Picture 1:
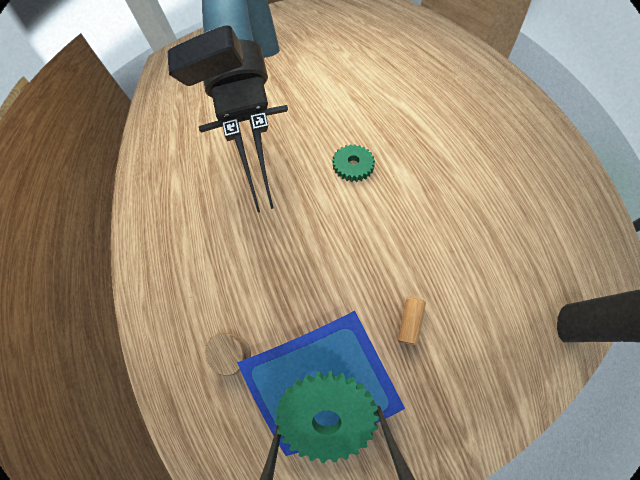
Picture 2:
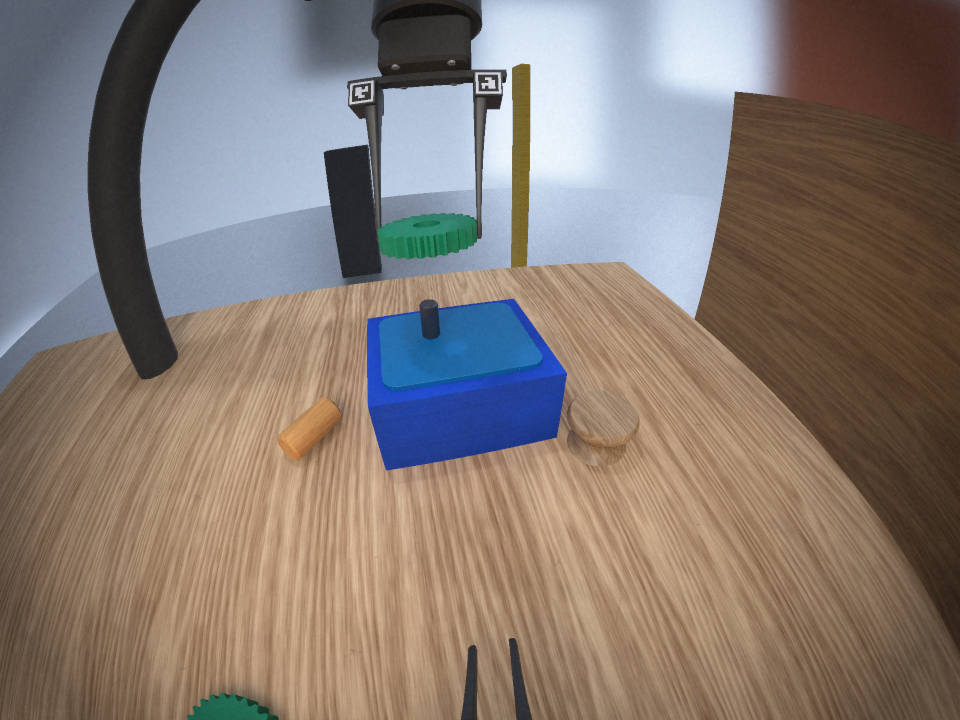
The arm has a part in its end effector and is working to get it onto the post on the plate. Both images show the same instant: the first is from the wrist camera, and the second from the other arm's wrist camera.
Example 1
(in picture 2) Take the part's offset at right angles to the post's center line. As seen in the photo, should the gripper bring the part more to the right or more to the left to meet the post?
It should bring it more to the left.
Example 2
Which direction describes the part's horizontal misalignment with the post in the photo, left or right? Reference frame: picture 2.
Right
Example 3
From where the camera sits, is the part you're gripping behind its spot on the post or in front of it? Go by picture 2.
In front
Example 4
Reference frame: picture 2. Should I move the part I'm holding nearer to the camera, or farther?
I should move it farther.
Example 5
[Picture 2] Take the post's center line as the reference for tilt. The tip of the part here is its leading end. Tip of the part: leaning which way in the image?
Right
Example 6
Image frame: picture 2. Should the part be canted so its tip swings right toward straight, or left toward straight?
Left
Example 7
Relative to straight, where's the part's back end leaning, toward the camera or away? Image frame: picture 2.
It's leaning away from the camera.
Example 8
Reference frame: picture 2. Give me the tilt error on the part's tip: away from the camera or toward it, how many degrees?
Toward the camera, 1.7°
